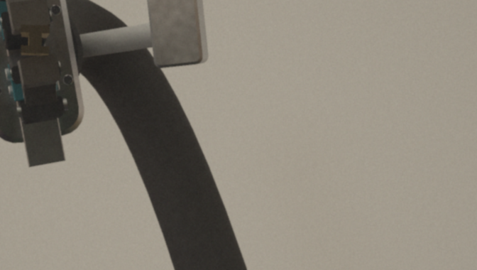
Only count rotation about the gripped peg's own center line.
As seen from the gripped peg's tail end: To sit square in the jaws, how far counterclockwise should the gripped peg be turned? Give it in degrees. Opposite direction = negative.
-11
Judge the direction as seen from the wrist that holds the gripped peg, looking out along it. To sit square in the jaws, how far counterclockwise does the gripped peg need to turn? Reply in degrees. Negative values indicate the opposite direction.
-11
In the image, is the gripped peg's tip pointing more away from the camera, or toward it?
toward
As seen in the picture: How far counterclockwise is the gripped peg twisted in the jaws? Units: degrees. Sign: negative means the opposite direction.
-11
